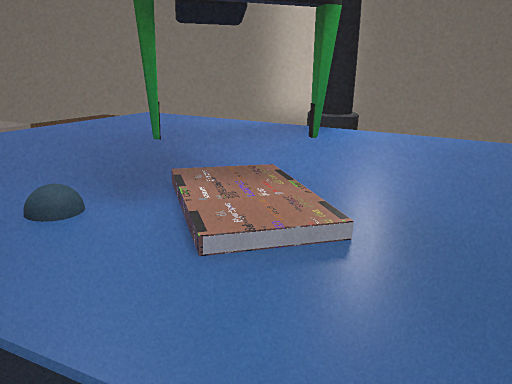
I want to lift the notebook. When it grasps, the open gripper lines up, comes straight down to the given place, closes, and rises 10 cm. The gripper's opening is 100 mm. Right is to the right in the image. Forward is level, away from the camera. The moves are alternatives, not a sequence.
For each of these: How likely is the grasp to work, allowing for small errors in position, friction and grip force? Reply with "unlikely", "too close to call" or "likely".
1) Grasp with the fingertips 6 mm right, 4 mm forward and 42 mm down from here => likely
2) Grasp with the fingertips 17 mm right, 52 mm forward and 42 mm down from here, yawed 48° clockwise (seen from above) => unlikely
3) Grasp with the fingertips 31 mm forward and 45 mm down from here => likely
